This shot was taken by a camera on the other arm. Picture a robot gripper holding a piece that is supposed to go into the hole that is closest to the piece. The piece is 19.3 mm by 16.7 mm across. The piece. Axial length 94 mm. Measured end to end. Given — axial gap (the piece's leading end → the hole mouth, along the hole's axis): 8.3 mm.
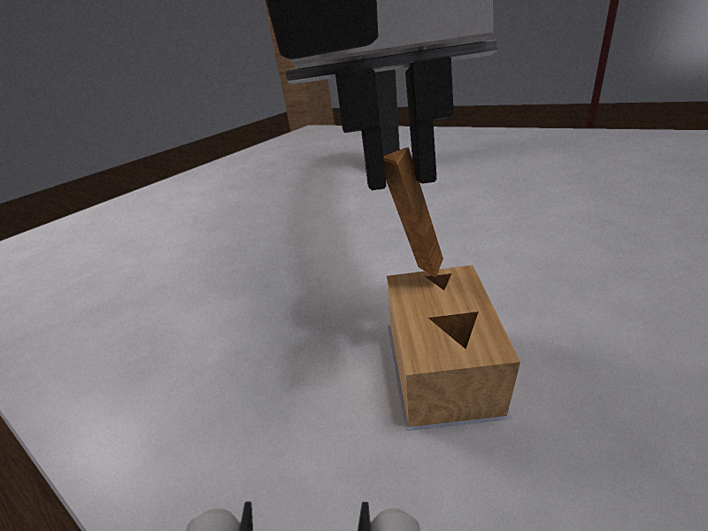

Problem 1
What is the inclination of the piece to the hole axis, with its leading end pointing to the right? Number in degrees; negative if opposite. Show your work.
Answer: Leading end at (432, 268)
50 mm back along its center line: (414, 214)
If it were straight, that would be at (433, 209)
The difference has a component of 19.2 px to the left
At about 1.56 px/mm, that's 19.2 / 1.56 = 12.3 mm
Its rear end leans asin(12.3 / 50) = 14° that way, so its leading end points to the right
Answer: 14

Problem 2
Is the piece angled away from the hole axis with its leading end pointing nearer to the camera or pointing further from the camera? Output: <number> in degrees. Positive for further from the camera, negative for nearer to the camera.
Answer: 4

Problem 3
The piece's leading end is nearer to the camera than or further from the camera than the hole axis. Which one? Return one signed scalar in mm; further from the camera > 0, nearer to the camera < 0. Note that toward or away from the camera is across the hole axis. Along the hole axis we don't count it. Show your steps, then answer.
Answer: Leading end at (432, 268), hole at (440, 279)
Gap along the axis ≈ 8.3 mm
Pushed straight in, it lands at (432, 277)
Its miss has a component of 2.1 px further from the camera
Scale that way ≈ 0.88 px/mm
Offset = 2.1 / 0.88 = 2.4 mm
Answer: 2.4
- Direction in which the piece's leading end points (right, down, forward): [0.37, 0.71, 0.59]
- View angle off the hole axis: 49°
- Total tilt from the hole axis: 15°
